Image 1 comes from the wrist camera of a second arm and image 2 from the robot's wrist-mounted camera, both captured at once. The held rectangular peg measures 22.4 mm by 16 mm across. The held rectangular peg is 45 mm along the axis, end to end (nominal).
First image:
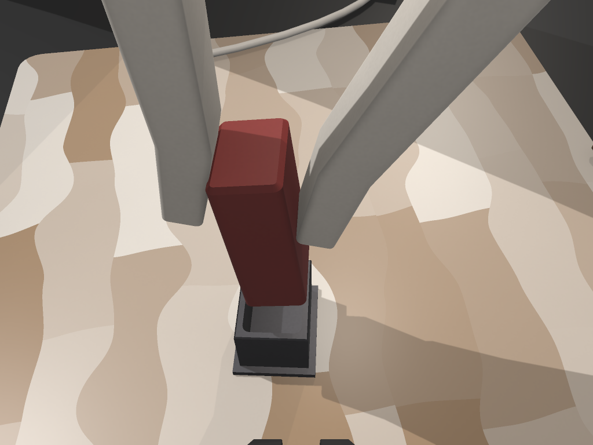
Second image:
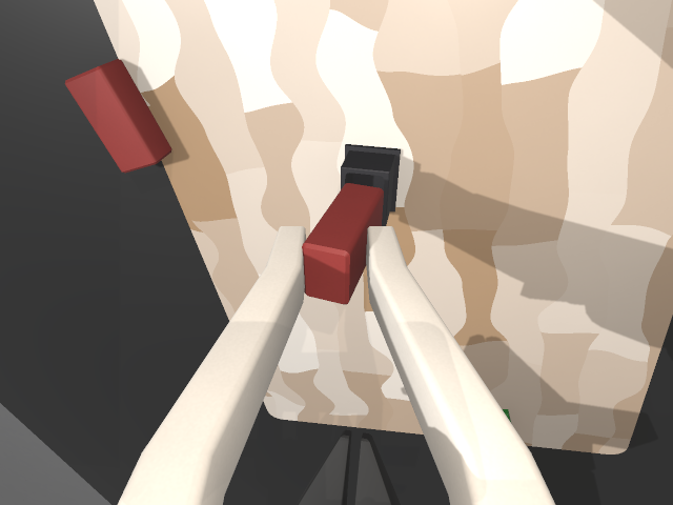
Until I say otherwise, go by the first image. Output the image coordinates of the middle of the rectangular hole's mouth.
[274, 296]

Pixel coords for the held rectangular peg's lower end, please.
[279, 272]

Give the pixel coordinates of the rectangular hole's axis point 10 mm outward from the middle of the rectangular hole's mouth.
[272, 277]

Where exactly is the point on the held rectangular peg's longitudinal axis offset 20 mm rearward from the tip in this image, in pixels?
[267, 225]

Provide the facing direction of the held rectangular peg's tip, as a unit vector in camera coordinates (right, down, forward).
[0.12, 0.64, 0.76]

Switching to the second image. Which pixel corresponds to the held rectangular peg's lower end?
[363, 209]

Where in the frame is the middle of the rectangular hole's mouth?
[363, 198]

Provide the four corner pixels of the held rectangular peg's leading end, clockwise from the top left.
[347, 184], [381, 189], [378, 233], [346, 227]

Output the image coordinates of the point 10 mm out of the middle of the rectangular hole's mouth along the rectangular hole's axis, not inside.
[359, 210]

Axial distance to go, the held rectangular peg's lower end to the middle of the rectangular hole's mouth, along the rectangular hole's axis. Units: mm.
10.5 mm

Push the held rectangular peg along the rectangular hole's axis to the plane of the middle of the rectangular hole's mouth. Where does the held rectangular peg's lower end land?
[368, 196]

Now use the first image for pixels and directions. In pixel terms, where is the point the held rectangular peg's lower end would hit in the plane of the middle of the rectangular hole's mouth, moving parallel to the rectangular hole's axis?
[281, 293]

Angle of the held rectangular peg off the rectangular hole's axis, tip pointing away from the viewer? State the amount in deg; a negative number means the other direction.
-1

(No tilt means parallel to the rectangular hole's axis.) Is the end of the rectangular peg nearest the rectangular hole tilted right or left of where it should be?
right

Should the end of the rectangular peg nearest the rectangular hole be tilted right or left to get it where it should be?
left

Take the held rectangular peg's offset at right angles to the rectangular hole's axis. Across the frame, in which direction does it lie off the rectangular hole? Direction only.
right

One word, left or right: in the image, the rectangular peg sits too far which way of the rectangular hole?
right

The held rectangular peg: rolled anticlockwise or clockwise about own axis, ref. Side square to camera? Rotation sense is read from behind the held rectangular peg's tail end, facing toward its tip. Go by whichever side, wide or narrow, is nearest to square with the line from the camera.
clockwise

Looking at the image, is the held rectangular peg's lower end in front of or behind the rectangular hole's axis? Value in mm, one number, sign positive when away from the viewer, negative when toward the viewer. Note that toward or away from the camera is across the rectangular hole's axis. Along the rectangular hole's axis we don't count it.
1.0

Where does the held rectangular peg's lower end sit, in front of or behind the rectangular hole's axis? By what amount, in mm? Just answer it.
behind, 1.0 mm

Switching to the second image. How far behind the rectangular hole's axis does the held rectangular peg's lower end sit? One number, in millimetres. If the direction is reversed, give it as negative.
-1.7
